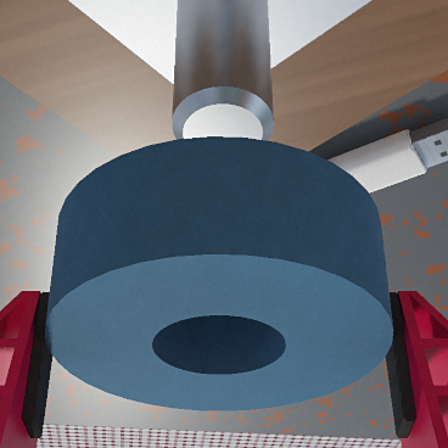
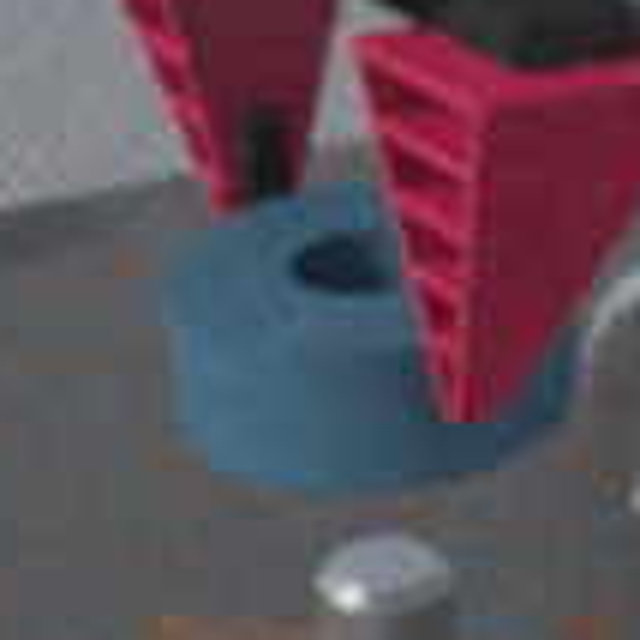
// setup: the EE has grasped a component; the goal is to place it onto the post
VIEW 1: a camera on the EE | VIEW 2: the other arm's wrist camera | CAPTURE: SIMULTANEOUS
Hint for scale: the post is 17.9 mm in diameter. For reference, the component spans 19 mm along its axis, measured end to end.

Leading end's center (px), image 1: (219, 241)
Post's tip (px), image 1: (222, 133)
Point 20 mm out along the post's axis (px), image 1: (223, 224)
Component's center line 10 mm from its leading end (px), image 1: (219, 296)
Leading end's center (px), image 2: (380, 394)
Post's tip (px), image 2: (384, 563)
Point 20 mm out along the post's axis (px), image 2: (378, 426)
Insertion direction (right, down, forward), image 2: [-0.01, 0.83, 0.55]
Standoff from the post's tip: 24.0 mm
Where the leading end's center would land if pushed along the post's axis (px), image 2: (387, 559)
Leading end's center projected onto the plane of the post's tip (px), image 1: (219, 130)
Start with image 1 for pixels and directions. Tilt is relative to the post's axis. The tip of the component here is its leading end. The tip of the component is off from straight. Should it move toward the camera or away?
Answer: away
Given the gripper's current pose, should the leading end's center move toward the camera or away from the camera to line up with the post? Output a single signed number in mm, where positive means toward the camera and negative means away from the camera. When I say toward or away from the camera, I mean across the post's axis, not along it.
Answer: -0.8
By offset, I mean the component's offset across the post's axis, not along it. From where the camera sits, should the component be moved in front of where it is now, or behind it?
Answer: behind
